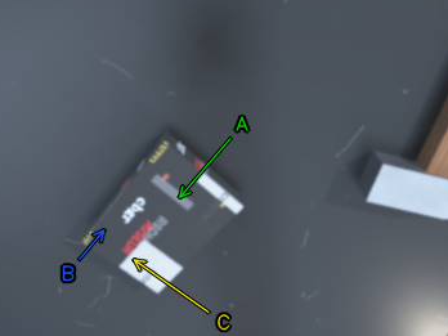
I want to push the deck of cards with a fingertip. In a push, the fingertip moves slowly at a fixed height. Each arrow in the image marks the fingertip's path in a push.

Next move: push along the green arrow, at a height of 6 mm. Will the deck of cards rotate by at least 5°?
No
